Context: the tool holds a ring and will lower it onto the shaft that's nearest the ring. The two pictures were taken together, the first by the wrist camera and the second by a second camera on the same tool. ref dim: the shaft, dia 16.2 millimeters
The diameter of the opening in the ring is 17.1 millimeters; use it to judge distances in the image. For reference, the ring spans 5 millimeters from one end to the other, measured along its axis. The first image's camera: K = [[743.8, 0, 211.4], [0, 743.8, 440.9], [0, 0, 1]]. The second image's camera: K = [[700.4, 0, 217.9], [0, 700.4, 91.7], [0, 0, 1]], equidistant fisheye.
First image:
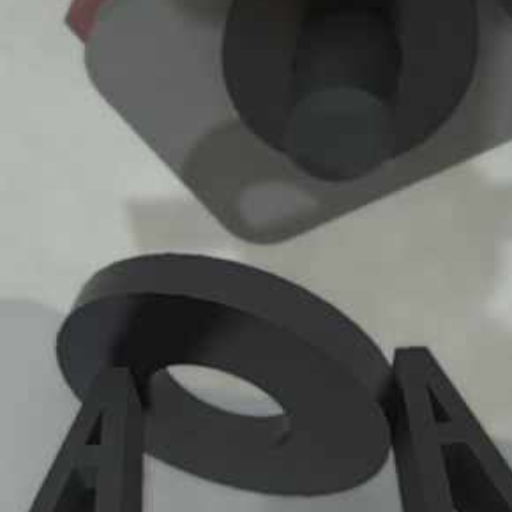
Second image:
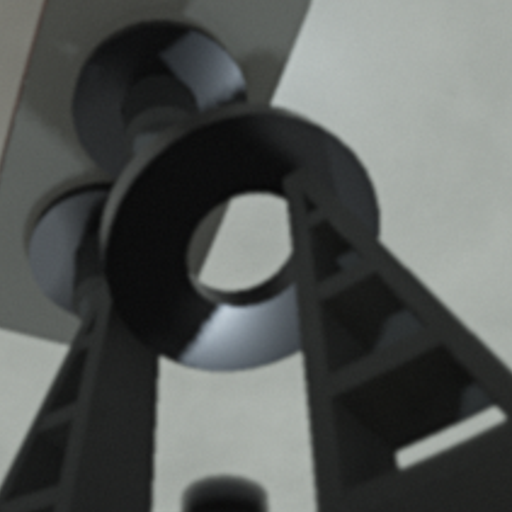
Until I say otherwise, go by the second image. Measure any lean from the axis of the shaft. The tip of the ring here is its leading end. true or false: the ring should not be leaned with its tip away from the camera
true
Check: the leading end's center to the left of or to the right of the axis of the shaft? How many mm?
9 mm right
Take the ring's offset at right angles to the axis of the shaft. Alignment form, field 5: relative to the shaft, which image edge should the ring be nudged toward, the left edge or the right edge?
Left edge
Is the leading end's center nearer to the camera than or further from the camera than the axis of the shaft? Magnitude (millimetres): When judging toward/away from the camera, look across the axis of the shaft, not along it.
4 mm nearer
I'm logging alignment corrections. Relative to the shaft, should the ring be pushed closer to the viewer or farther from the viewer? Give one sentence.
It should be pushed farther from the viewer.
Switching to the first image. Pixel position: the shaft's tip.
x=338, y=147
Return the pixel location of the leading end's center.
x=231, y=374
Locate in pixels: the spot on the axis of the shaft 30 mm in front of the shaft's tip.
x=324, y=308
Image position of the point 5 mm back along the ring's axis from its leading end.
x=218, y=409
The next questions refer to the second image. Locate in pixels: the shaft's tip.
x=164, y=148
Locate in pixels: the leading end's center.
x=239, y=237
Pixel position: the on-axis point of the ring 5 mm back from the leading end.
x=249, y=252
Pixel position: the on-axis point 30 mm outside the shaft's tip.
x=174, y=229
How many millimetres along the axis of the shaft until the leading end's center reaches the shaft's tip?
41 mm
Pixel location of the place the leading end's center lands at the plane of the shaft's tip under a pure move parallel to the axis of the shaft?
x=207, y=122
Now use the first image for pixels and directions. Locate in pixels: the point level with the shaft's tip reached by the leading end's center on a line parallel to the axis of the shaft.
x=268, y=140
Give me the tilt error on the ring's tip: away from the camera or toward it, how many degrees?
Toward the camera, 2°
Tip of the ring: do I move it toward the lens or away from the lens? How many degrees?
Away from the lens, 2°
